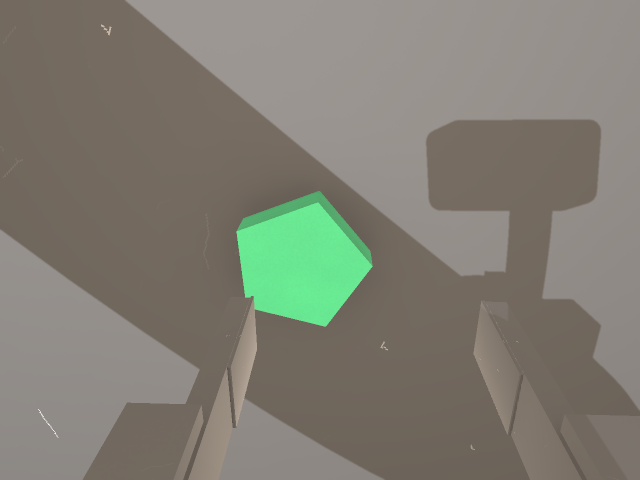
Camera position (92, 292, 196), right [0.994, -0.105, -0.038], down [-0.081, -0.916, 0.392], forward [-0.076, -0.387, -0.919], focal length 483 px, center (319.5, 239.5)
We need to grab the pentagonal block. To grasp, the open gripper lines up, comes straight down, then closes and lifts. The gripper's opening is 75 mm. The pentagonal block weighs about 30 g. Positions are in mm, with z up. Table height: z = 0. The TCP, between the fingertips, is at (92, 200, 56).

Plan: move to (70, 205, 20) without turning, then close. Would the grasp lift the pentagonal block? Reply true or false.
false
